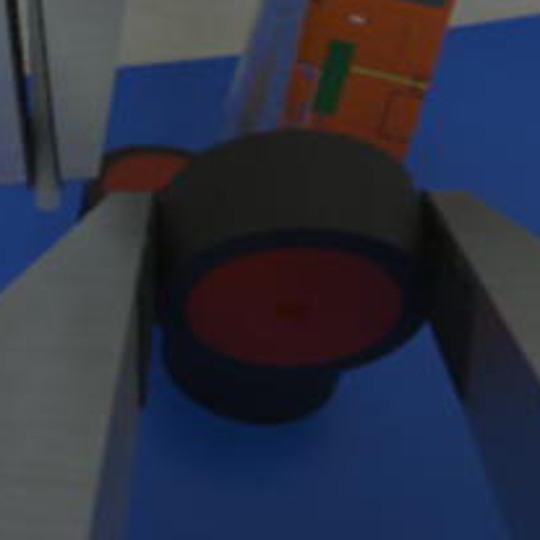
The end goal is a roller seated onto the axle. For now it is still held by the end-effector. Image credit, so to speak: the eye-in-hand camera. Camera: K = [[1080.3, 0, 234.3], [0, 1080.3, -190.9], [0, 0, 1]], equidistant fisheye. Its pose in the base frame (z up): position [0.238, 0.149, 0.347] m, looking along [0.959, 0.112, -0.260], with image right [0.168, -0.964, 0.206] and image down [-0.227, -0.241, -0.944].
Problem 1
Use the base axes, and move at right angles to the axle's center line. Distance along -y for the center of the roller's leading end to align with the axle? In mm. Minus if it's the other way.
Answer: -30.4
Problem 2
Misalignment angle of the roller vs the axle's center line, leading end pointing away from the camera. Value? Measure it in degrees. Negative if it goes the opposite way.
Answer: 3
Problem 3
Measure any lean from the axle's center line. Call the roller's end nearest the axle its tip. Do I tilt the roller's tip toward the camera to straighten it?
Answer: Yes.
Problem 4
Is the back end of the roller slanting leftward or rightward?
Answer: It slants leftward.
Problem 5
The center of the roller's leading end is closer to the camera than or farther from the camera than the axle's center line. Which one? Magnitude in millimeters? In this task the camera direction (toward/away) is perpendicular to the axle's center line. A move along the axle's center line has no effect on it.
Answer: 3.5 mm closer
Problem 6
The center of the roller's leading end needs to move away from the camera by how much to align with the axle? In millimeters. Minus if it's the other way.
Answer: 3.5
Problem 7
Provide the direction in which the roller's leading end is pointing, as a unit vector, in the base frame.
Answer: [0.94, 0.22, 0.24]
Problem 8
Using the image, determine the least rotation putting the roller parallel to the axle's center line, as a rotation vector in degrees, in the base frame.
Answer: [-2, -1, 9]
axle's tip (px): (47, 203)
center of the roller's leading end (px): (289, 211)
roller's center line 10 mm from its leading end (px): (292, 267)
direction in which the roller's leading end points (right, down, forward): [0.00, -0.50, 0.87]
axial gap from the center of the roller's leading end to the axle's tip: 10.7 mm
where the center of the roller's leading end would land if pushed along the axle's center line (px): (274, 155)
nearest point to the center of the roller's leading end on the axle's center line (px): (51, 260)
